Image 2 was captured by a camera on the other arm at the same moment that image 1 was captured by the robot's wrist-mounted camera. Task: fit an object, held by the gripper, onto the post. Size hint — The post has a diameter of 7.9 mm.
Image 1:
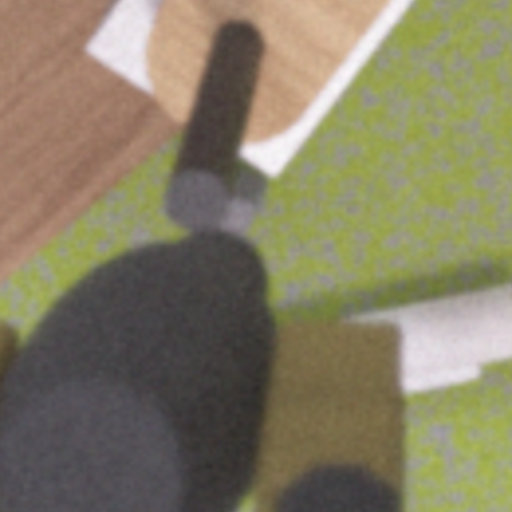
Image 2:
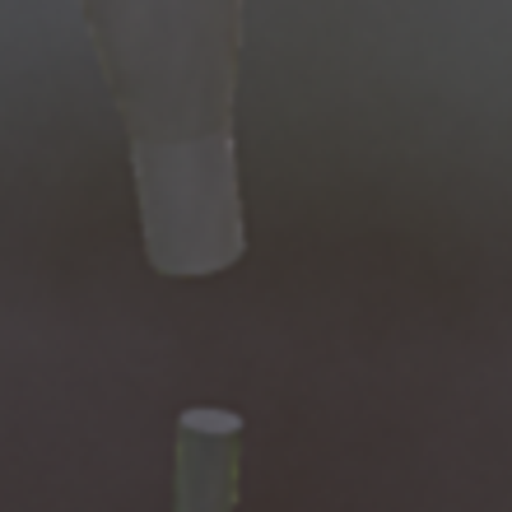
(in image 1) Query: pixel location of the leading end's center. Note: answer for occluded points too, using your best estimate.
[213, 284]
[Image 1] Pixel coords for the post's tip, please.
[196, 201]
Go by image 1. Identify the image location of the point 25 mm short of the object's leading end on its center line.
[186, 325]
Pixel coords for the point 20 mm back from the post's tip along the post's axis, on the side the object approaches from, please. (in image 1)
[175, 280]
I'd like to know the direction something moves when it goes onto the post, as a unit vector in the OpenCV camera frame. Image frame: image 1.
[0.03, -0.28, 0.96]
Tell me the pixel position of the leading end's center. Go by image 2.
[196, 252]
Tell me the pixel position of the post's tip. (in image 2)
[210, 420]
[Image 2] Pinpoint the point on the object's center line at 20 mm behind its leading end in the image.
[176, 108]
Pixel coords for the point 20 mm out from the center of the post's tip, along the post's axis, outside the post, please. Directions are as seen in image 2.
[223, 271]
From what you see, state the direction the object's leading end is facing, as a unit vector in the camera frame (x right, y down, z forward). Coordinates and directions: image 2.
[0.13, 0.86, 0.50]
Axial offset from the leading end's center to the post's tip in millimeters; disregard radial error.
21.7 mm
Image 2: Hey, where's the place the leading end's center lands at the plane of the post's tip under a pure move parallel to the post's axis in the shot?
[182, 412]
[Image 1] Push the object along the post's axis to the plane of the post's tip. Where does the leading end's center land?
[232, 199]
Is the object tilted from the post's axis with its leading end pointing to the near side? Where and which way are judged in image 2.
No
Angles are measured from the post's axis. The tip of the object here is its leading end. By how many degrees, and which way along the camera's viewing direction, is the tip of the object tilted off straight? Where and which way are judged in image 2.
15° away from the camera
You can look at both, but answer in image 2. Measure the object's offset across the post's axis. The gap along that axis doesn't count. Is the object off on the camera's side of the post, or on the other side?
the other side
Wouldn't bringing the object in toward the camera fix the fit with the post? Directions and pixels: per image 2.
Yes
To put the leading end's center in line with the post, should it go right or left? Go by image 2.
Right
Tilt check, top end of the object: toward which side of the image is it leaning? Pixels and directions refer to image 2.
Left
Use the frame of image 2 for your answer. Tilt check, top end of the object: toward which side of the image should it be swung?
Right
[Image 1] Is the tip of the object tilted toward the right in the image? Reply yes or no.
yes
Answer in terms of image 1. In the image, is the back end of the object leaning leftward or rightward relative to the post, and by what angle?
Leftward, 4°
